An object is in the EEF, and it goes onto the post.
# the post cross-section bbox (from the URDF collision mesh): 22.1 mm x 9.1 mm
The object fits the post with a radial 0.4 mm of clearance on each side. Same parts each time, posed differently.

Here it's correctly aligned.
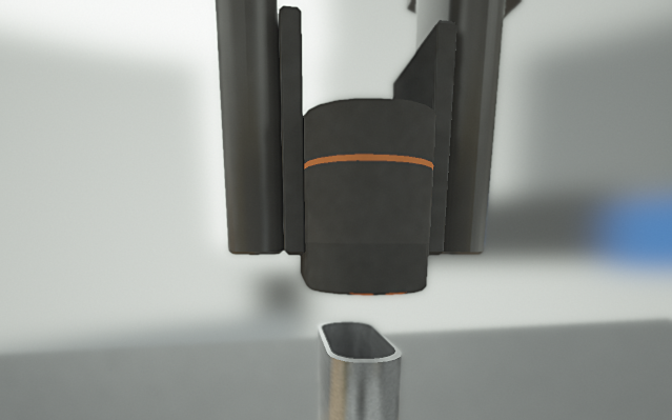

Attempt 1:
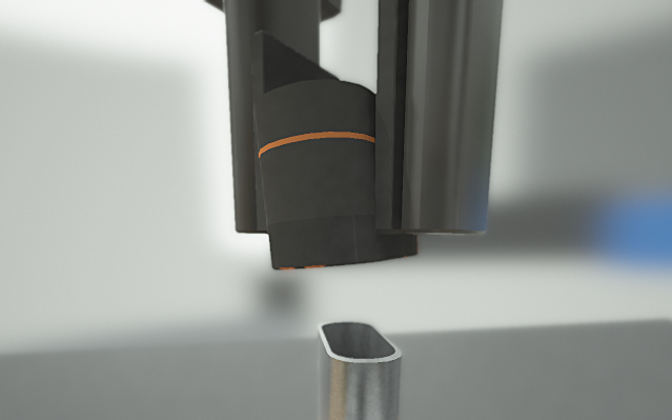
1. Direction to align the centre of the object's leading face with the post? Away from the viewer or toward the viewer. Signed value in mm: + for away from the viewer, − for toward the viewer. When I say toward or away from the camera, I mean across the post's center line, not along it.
-2

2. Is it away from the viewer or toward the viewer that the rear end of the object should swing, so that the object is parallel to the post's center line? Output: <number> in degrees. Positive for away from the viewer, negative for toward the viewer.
-2

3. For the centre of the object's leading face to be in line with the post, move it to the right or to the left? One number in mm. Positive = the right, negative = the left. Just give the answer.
0

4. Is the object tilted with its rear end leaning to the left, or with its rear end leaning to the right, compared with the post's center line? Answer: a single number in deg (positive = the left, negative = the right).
5
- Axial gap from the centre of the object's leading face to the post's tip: 10 mm

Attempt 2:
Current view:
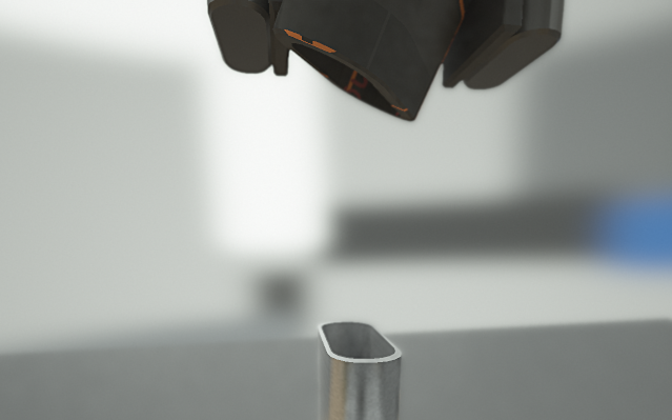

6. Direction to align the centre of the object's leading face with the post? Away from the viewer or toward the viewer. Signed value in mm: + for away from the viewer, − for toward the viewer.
-2

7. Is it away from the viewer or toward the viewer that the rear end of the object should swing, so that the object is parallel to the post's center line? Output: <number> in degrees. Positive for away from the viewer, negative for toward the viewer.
11

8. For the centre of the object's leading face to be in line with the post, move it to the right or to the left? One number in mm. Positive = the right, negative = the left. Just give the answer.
0

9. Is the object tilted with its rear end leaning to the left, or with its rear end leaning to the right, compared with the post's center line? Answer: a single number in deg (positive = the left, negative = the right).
-24
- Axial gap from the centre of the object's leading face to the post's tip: 32 mm

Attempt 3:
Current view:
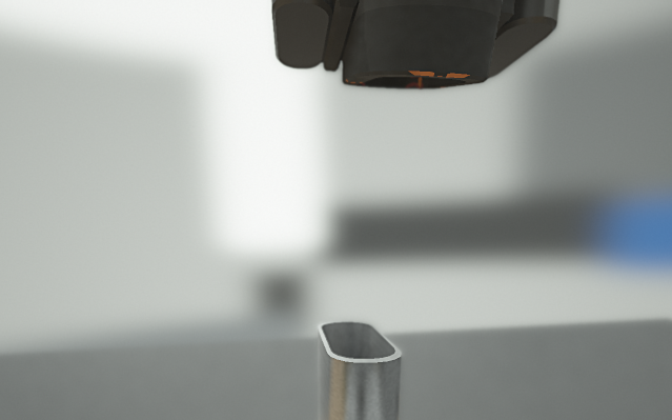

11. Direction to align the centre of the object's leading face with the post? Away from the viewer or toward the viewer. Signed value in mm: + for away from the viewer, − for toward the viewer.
-2

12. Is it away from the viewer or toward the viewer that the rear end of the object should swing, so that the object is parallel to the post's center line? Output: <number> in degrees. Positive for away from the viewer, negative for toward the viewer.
16

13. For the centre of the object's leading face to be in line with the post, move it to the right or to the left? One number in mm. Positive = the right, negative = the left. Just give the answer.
-6

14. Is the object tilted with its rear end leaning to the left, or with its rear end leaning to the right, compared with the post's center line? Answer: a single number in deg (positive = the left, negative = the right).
-3
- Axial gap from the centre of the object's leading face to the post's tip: 32 mm

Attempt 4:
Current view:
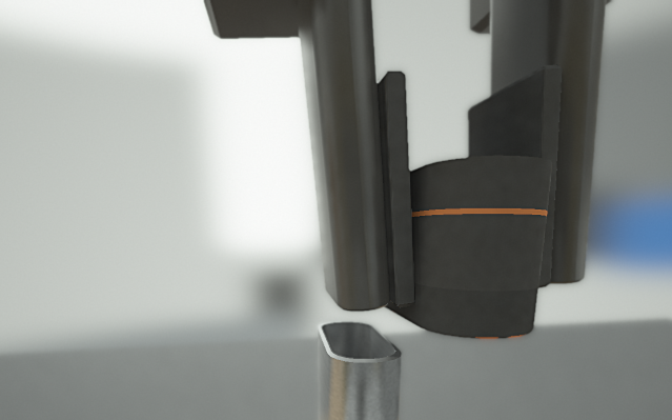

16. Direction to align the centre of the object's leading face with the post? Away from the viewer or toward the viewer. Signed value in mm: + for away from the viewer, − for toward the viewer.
-3

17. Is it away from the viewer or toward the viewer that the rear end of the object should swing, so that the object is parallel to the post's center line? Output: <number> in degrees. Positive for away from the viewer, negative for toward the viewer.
0

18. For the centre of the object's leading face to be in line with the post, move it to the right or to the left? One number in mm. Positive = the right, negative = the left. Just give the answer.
-12

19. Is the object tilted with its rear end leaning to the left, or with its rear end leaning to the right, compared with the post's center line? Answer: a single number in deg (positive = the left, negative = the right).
0
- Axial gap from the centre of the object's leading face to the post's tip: 3 mm

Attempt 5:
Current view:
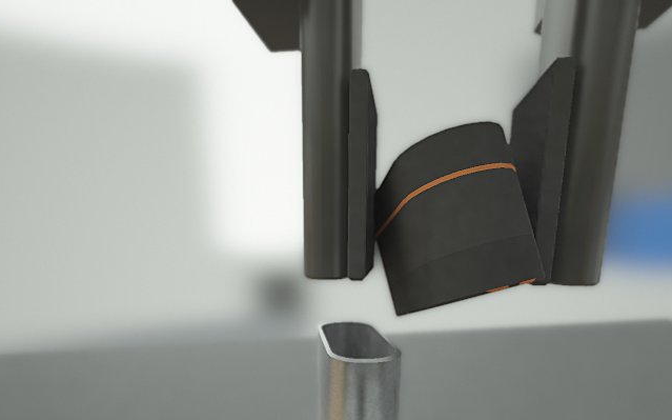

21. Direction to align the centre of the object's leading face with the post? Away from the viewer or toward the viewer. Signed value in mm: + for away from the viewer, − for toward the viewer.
-4

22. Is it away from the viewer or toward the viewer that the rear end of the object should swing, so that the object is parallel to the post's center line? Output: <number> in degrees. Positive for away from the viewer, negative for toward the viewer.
-12

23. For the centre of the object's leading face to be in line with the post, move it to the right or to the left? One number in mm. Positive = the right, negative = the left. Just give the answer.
-14

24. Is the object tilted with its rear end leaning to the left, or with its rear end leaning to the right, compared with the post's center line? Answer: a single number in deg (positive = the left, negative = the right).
17
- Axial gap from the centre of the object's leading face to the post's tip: 5 mm

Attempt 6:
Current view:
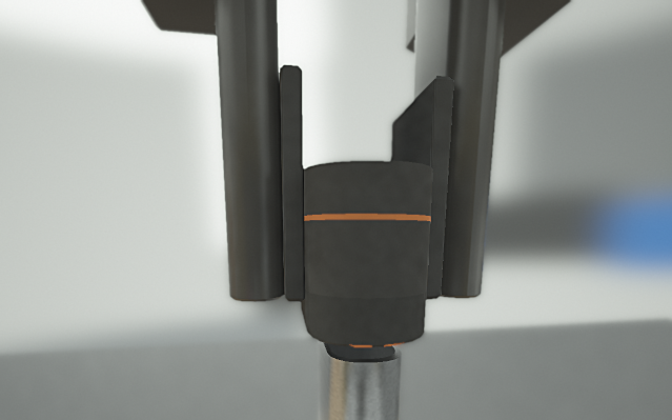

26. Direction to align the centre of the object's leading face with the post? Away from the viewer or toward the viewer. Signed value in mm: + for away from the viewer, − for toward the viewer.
0

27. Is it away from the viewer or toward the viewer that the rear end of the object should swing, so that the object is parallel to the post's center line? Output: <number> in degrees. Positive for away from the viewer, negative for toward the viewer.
0

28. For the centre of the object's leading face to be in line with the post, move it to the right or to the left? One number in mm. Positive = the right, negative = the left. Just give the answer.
0

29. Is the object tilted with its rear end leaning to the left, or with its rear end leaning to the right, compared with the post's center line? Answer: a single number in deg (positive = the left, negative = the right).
0
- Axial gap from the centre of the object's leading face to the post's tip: 3 mm

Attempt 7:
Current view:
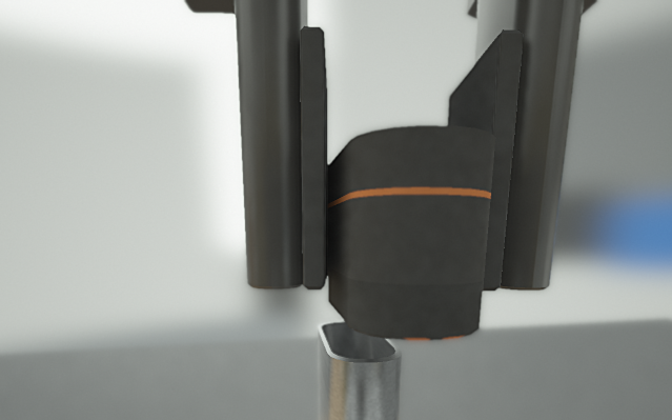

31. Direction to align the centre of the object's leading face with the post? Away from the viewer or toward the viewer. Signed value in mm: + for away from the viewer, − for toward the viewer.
4

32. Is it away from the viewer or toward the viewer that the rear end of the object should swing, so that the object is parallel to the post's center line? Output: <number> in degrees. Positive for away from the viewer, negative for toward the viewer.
0

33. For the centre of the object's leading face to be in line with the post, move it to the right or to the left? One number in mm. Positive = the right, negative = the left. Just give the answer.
-5

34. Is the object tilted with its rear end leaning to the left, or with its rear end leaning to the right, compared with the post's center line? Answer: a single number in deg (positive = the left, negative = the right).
0
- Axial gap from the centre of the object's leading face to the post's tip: 4 mm
